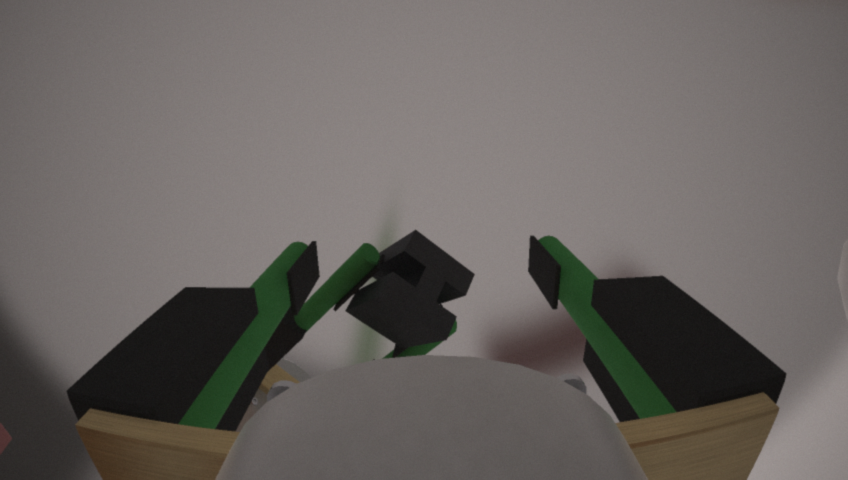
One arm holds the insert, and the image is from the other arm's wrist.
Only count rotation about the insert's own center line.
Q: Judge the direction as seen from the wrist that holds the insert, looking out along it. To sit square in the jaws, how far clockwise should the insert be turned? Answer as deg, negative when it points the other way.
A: -6
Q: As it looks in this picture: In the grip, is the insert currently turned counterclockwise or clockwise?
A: Counterclockwise
